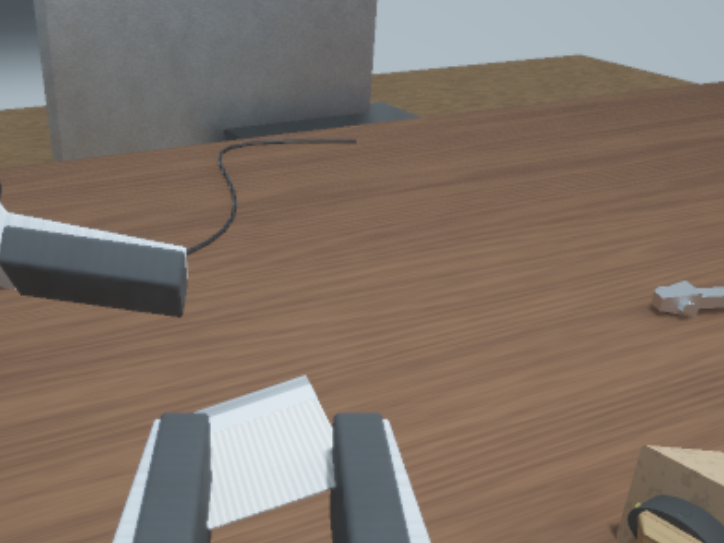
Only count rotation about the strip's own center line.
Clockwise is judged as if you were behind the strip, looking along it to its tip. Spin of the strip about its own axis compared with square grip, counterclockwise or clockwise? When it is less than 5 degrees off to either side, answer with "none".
Counterclockwise
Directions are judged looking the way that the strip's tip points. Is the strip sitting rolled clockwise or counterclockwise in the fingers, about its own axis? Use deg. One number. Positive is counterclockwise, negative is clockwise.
15
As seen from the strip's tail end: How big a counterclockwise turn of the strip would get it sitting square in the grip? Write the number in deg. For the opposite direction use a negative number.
-15
